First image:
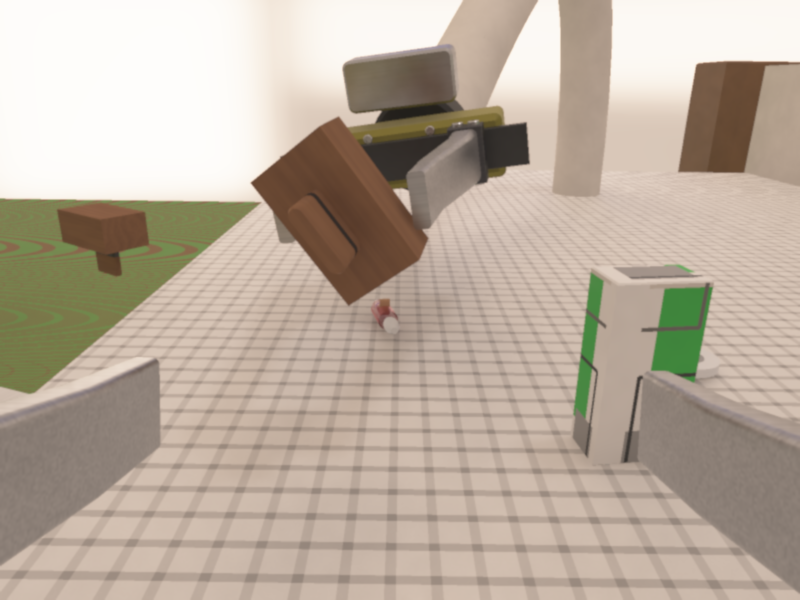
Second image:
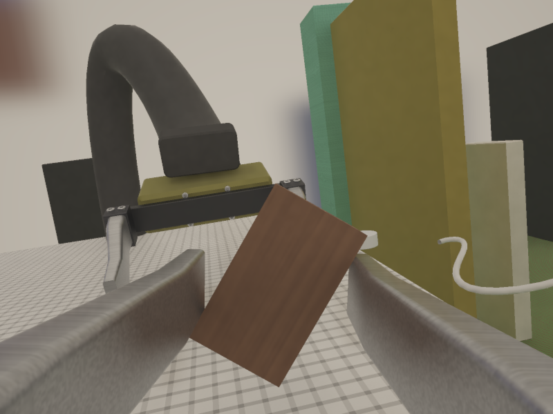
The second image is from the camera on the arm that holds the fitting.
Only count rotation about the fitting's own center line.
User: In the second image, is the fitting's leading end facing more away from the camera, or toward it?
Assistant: Away

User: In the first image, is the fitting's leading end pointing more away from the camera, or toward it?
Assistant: Toward

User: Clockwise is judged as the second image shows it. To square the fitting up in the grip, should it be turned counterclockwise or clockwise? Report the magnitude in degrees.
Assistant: Counterclockwise, 28 degrees

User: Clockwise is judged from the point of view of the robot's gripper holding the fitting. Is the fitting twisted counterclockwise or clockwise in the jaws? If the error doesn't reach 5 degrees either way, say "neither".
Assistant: Clockwise

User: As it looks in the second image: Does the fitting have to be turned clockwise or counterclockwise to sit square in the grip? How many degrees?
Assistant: Counterclockwise, 28 degrees
